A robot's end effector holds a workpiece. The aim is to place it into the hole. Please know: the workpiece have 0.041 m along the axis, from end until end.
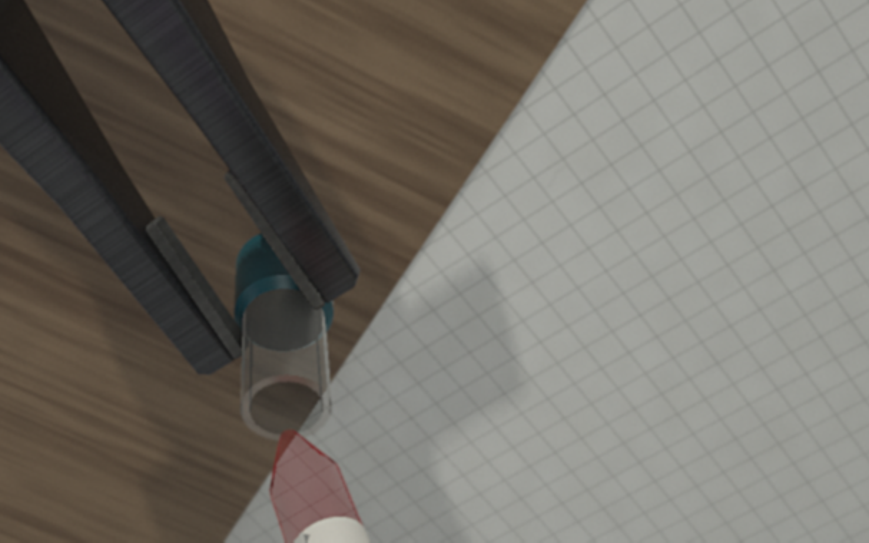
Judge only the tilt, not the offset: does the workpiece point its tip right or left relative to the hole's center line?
left
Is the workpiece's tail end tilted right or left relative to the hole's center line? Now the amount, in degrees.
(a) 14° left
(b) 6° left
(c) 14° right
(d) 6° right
c
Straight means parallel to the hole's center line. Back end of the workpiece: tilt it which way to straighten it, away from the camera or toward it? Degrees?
Away from the camera, 4°
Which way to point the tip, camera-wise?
Toward the camera.
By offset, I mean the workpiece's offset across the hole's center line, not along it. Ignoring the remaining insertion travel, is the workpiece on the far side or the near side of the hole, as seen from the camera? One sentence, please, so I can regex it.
It is on the far side.
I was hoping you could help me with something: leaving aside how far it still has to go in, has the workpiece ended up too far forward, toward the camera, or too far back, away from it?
back
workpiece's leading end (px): (288, 436)
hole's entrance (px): (286, 408)
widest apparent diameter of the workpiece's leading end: 18 px
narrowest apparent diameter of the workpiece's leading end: 13 px
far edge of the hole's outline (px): (286, 434)
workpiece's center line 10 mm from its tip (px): (307, 488)
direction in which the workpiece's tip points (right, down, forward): [-0.25, -0.42, 0.87]
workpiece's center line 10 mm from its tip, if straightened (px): (289, 494)
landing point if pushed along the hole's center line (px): (287, 417)
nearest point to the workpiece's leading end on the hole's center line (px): (286, 427)
